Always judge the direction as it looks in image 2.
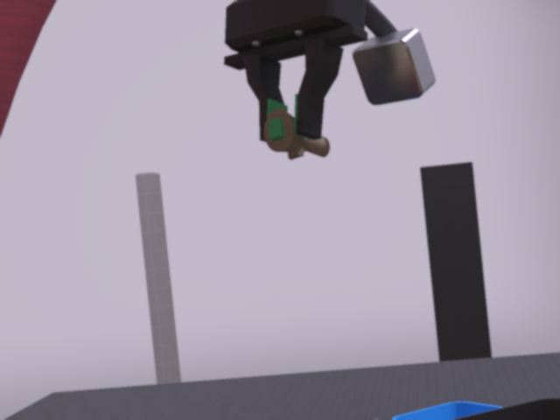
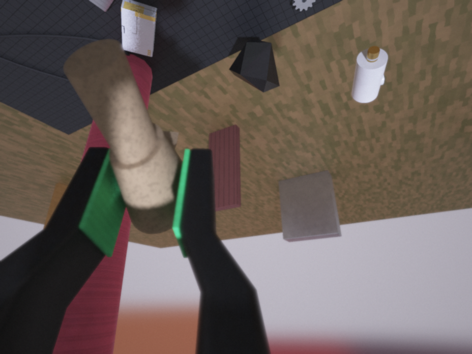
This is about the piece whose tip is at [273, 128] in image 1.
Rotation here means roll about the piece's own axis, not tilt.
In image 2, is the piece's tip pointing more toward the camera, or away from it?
away
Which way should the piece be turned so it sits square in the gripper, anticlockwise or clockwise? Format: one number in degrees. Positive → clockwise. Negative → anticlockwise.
-10
